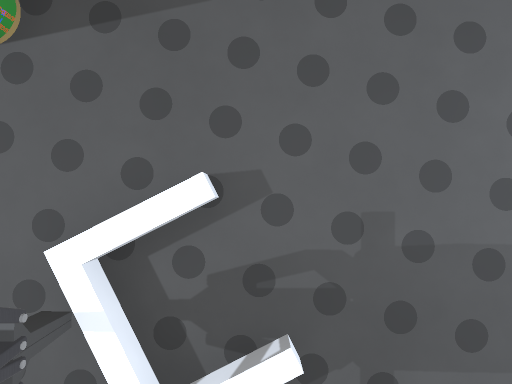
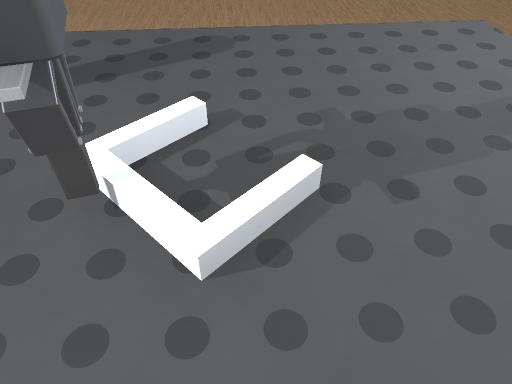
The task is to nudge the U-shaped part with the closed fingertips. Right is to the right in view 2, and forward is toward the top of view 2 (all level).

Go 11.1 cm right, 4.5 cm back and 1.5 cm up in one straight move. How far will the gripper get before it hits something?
About 1.2 cm
